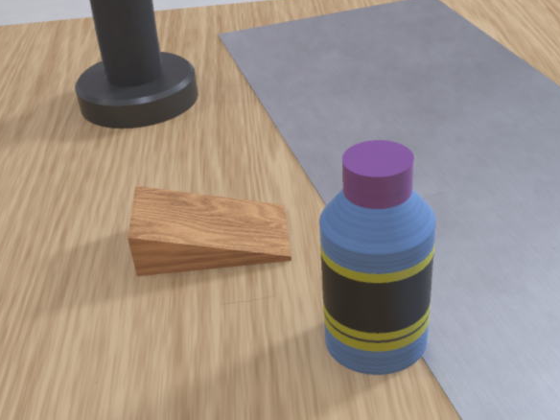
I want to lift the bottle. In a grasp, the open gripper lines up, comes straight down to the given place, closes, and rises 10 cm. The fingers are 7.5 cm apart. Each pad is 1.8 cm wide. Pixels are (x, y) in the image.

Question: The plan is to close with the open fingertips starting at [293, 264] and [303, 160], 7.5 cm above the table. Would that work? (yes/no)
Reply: no
